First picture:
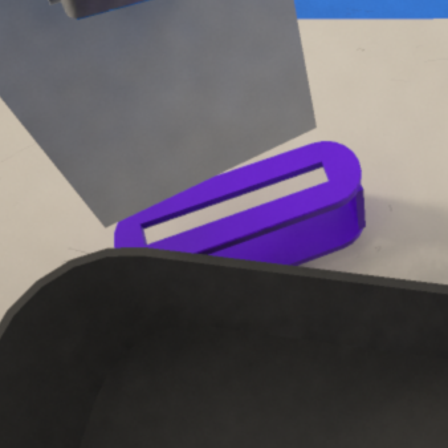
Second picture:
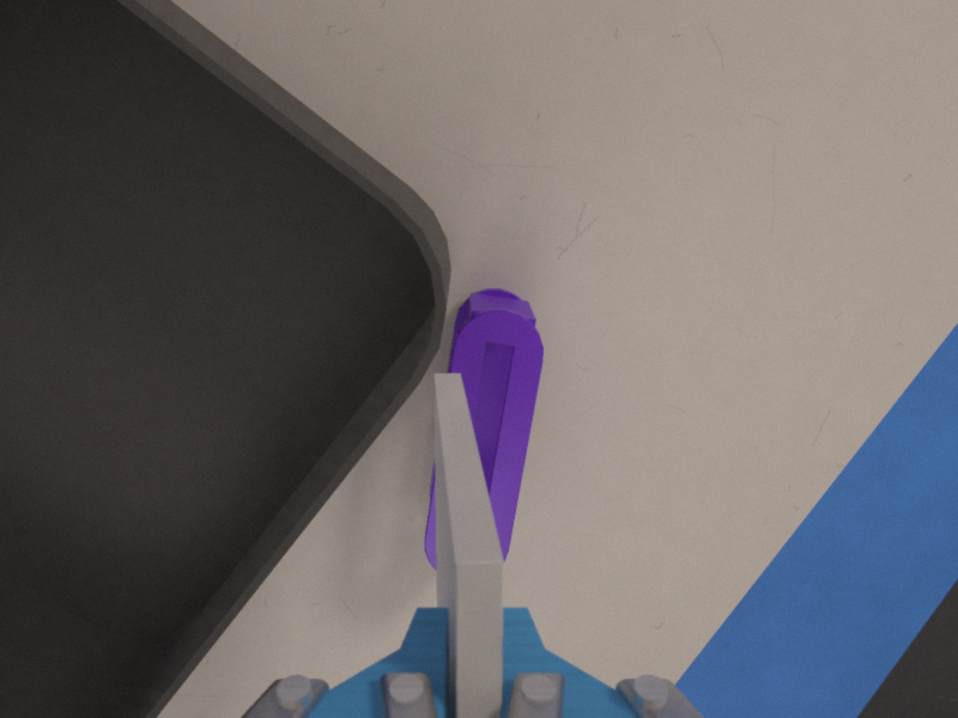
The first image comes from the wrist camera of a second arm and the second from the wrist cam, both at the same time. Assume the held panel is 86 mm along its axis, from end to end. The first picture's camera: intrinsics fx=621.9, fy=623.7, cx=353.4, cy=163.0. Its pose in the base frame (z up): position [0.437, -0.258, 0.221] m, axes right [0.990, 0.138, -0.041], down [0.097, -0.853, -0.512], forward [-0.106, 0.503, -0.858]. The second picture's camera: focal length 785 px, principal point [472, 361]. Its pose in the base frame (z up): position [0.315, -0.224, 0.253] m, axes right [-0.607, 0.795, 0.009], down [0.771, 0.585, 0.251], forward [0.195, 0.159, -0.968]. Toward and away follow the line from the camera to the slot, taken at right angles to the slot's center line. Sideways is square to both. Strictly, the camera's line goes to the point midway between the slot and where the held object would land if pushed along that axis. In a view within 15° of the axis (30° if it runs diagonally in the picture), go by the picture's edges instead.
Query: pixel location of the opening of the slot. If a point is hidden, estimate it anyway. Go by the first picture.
[236, 202]
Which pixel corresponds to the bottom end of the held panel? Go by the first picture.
[211, 168]
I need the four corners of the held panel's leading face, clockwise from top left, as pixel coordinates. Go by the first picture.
[99, 210], [307, 113], [316, 128], [105, 228]
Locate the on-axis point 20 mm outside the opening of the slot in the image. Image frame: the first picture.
[222, 171]
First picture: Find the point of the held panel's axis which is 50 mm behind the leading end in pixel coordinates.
[150, 31]
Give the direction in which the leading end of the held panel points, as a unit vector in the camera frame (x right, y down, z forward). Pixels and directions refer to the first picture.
[0.06, 0.57, 0.82]
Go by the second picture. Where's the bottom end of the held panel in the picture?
[448, 495]
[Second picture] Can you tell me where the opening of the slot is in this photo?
[483, 448]
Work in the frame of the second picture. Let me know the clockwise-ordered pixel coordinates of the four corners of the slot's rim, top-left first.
[486, 341], [514, 345], [480, 548], [453, 545]
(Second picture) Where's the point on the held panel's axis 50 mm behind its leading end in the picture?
[461, 613]
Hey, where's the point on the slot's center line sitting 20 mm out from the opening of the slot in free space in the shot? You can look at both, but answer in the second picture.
[484, 475]
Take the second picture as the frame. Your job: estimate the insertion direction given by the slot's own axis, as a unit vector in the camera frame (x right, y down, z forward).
[-0.01, -0.25, 0.97]
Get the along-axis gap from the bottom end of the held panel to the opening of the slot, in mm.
38.5 mm
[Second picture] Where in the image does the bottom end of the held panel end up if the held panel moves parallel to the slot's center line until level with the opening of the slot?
[450, 439]
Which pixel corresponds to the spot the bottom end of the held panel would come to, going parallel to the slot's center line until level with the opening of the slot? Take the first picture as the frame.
[239, 228]
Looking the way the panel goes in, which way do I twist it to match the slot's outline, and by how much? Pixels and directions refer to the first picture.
Clockwise, 9°
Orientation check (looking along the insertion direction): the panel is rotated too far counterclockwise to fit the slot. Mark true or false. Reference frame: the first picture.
True
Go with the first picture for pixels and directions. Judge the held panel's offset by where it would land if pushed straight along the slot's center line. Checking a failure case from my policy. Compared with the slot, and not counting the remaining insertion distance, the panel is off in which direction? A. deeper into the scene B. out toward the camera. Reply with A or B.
B
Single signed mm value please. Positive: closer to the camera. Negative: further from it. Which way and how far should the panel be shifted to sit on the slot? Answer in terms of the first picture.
-9.5
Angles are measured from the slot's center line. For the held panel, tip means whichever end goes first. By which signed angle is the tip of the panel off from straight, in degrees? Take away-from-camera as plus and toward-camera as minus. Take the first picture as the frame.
-4°
